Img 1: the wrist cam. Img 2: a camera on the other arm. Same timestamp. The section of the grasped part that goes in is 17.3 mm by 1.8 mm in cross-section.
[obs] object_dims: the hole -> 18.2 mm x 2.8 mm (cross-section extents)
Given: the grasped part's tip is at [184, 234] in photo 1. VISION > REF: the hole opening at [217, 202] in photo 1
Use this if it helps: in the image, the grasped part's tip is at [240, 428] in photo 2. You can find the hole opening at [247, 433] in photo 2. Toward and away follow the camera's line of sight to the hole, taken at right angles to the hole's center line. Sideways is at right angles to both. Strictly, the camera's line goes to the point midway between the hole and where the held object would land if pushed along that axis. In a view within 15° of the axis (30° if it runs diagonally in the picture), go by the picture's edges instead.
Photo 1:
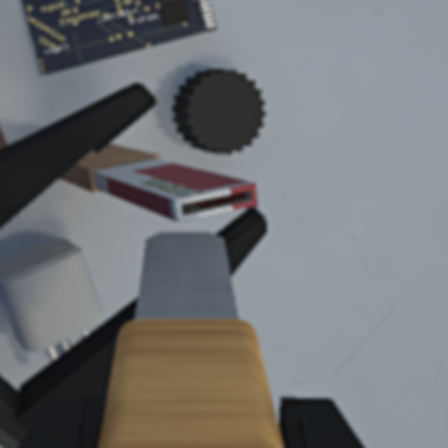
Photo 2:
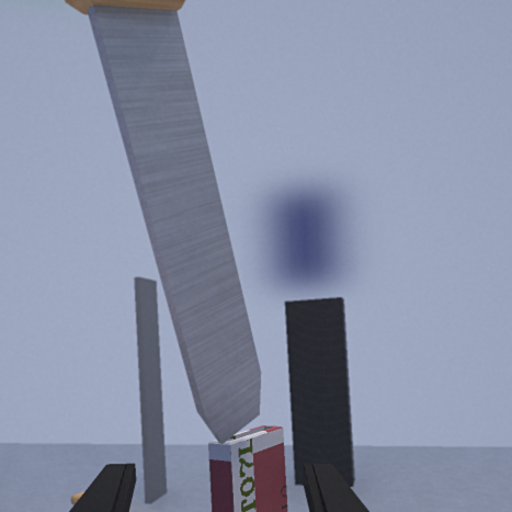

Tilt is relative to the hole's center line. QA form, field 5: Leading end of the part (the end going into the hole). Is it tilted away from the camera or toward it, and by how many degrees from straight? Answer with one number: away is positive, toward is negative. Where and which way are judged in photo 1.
17°
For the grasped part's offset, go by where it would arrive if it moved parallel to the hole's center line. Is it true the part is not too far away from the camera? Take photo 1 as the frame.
Yes
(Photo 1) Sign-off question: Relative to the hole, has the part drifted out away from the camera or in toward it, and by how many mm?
In toward the camera, 6.3 mm
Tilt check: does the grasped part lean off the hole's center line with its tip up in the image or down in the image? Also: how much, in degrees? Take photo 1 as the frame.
11 degrees up
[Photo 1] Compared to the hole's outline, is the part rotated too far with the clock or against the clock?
with
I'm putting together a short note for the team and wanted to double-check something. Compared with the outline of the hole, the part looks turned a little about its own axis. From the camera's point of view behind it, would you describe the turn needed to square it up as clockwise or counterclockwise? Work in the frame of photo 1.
Counterclockwise
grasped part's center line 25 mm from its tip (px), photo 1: [185, 262]
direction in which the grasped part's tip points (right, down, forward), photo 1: [-0.01, -0.15, 0.99]
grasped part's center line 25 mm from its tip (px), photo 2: [209, 305]
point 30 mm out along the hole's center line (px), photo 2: [240, 293]
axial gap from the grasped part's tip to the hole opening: 2.9 mm
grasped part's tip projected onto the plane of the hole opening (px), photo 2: [241, 443]
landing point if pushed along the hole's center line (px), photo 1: [180, 232]
